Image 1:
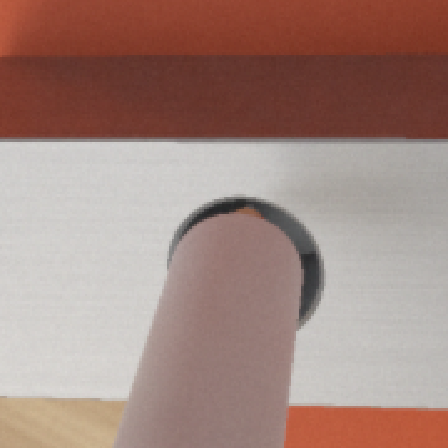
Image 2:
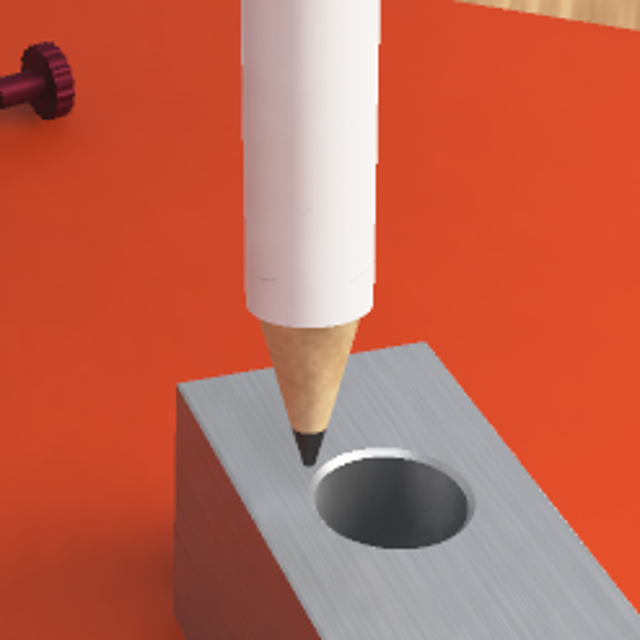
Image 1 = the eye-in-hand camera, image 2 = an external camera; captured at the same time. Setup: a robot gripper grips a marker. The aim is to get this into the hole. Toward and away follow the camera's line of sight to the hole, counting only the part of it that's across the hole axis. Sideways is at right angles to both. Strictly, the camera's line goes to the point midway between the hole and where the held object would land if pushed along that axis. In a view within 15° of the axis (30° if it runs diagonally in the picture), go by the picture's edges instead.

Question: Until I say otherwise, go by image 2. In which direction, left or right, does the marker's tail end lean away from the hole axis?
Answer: left

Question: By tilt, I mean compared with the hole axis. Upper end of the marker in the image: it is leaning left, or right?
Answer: left

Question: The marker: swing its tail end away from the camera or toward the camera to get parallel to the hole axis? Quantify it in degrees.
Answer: 8° toward

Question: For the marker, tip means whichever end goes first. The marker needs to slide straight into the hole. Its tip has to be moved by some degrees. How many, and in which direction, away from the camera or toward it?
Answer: 8 degrees, away from the camera.

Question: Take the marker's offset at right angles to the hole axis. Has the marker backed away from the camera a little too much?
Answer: No

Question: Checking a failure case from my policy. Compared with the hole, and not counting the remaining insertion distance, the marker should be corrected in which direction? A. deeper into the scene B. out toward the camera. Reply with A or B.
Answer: A
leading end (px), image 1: (249, 210)
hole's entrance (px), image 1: (245, 271)
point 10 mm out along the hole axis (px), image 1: (225, 306)
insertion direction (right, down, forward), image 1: [0.15, -0.27, 0.95]
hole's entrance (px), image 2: (391, 497)
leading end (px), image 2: (309, 463)
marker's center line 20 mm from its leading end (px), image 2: (309, 293)
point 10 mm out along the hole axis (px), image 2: (399, 423)
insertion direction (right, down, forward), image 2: [-0.01, 0.78, 0.63]
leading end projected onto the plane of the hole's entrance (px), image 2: (306, 500)
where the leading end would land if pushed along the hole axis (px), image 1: (259, 195)
